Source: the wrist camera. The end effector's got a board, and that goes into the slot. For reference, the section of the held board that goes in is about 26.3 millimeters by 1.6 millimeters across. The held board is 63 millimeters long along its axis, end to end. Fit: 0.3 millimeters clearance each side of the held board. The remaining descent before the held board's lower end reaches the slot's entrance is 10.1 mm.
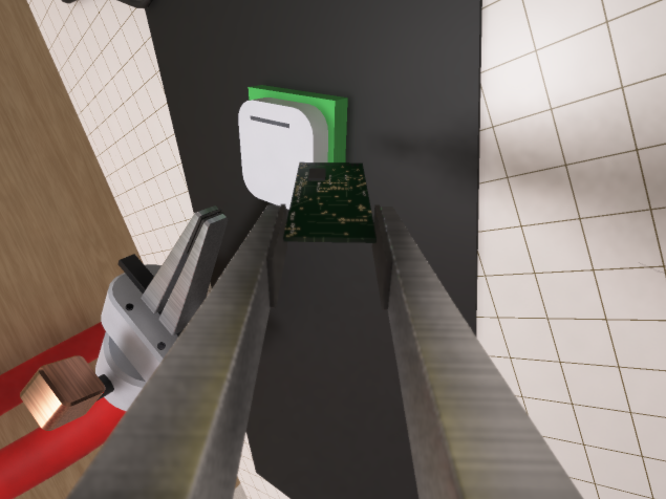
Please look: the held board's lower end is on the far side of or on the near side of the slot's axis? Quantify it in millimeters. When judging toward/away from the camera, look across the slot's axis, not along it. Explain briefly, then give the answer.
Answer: Tip at (330, 164), slot at (269, 121)
Gap along the axis ≈ 10.1 mm
Pushed straight in, it lands at (345, 158)
Its miss has a component of 61.5 px to the near side
Scale that way ≈ 1.59 px/mm
Offset = 61.5 / 1.59 = 38.7 mm
=> Near side, 38.7 mm
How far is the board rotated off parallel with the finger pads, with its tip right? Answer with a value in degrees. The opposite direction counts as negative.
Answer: 0
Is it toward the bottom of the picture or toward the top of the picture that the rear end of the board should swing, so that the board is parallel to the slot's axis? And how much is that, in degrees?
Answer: Up, 15°
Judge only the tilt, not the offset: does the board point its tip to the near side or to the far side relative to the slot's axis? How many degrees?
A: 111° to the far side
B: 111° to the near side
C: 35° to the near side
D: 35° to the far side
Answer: D
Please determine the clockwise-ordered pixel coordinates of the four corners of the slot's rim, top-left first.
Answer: (250, 115), (289, 123), (289, 128), (250, 119)
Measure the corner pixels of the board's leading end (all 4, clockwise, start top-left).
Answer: (299, 162), (362, 162), (362, 166), (299, 165)
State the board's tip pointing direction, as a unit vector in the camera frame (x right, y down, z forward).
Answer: [0.02, -0.46, 0.89]
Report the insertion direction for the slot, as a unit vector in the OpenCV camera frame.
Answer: [0.62, -0.34, 0.70]
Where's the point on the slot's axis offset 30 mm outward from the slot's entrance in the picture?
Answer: (220, 133)
